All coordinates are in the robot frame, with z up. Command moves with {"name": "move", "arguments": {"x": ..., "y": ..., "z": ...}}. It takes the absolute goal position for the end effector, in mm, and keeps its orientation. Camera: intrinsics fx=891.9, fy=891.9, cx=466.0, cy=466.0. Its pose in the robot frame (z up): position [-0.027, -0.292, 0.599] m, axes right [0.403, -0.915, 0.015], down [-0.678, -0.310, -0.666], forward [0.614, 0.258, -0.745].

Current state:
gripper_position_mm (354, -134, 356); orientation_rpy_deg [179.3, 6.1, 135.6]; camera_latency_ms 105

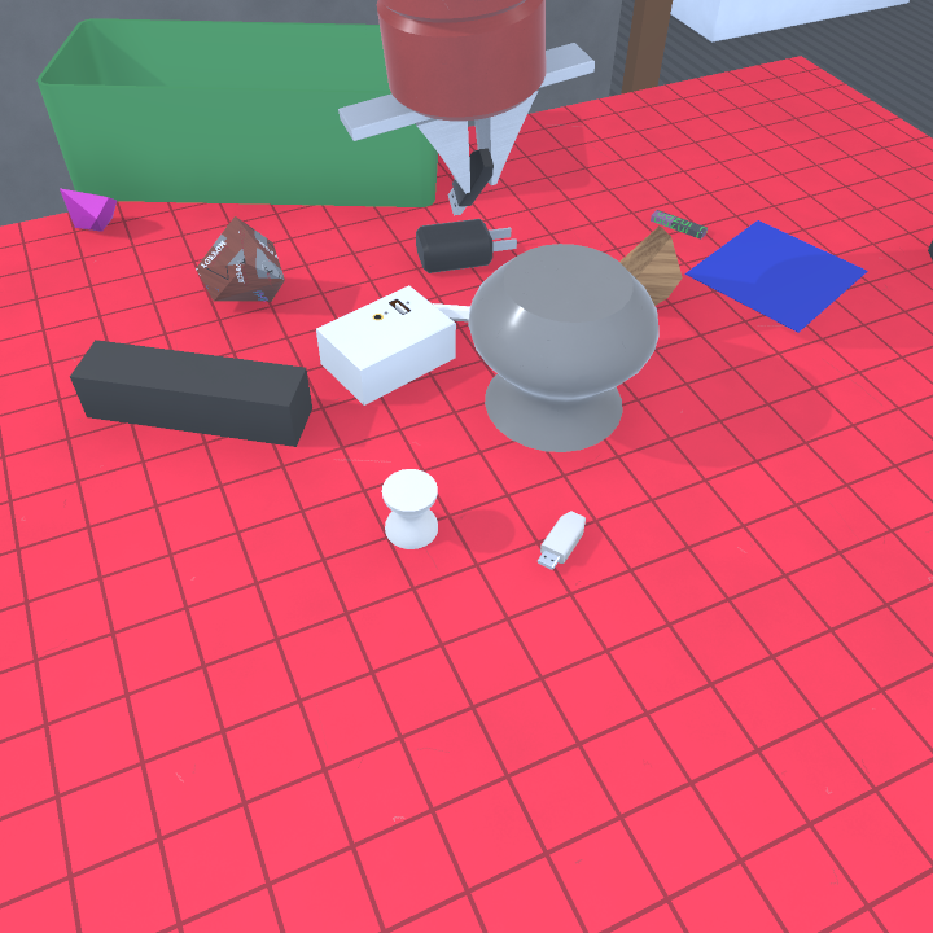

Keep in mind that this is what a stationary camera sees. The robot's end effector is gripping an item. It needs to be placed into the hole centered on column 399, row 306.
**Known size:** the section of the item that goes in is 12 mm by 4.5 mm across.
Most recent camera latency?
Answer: 105 ms
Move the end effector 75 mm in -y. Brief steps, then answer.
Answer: Now at (354, -134, 356)
Move by (0, -75, 0)
x: 354 + 0 = 354
y: -134 - 75 = -209
z: 356 + 0 = 356
Answer: {"name": "move", "arguments": {"x": 354, "y": -209, "z": 356}}
